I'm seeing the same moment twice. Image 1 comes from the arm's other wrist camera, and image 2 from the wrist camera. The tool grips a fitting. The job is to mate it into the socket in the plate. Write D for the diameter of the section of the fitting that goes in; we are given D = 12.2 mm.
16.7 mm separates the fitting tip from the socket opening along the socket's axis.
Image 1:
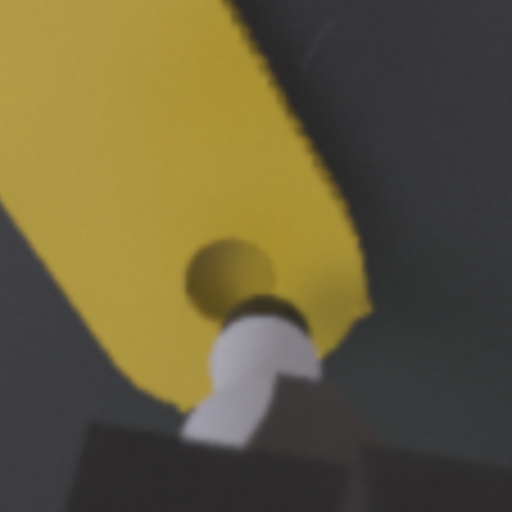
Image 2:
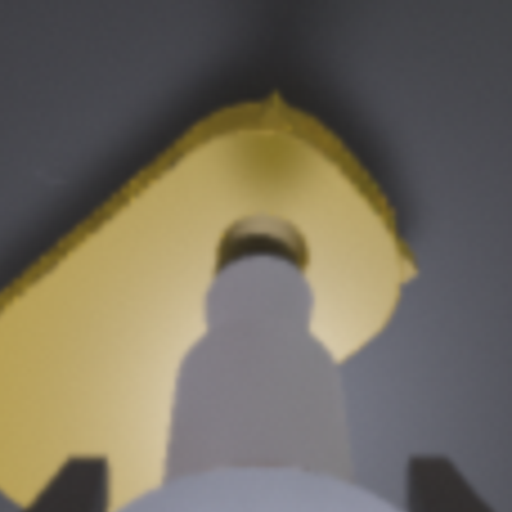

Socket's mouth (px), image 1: (230, 283)
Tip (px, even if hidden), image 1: (265, 333)
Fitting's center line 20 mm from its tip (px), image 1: (265, 404)
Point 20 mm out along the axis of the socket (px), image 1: (227, 334)
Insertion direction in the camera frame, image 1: [-0.01, -0.45, 0.89]
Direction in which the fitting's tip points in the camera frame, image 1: [0.00, -0.49, 0.87]
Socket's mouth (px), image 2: (262, 256)
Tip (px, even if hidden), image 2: (258, 272)
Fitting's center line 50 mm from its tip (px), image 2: (258, 491)
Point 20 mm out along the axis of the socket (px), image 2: (255, 316)
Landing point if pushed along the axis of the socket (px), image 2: (264, 225)
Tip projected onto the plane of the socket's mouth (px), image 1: (264, 291)
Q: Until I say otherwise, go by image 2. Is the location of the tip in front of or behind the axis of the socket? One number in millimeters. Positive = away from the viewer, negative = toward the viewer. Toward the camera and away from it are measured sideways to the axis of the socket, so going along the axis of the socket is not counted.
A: -5.1
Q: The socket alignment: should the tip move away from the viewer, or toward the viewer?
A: Away
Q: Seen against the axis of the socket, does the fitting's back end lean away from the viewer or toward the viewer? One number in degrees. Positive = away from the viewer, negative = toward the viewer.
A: 0
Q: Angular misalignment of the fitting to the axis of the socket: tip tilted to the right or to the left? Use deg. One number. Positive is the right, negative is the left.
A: -3
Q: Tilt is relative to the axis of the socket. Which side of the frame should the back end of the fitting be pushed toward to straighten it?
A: Left
